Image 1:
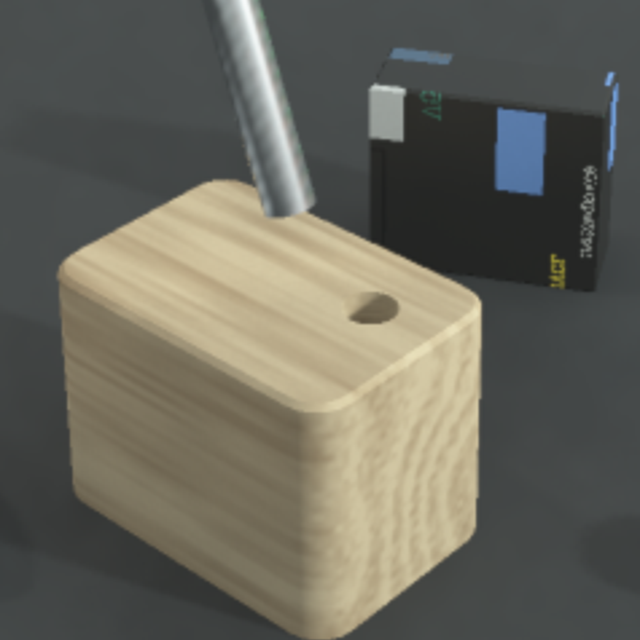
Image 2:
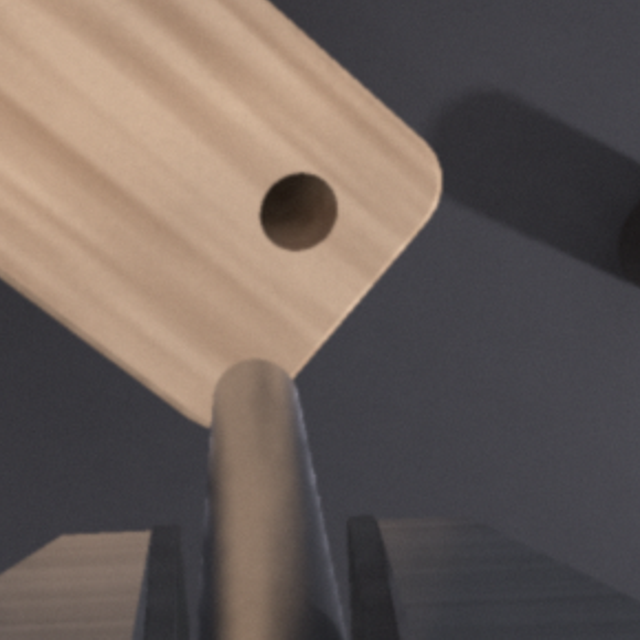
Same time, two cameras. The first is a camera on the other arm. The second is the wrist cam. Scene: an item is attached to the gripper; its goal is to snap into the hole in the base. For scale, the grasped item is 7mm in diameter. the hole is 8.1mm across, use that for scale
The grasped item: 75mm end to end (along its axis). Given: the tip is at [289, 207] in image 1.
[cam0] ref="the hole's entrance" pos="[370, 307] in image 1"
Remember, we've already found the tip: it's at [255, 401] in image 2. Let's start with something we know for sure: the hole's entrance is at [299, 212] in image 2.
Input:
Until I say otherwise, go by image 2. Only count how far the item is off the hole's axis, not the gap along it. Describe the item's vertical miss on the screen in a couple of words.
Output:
Too far down
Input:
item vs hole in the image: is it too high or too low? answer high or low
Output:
low
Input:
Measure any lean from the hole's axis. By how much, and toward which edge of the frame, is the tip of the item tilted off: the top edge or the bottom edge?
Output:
10° toward the bottom edge
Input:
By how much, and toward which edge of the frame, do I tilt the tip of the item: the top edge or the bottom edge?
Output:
10° toward the top edge
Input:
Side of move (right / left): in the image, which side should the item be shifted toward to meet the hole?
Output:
Right
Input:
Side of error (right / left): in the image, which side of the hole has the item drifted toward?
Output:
Left
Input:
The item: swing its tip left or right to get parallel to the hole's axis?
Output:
Left
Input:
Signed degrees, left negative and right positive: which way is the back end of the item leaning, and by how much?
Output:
-15°
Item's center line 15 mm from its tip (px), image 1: [259, 100]
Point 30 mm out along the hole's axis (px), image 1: [370, 117]
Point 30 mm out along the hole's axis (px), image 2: [417, 320]
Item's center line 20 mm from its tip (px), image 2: [260, 477]
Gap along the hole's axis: 22 mm
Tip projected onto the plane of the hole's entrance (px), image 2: [196, 308]
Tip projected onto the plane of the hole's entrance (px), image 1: [292, 346]
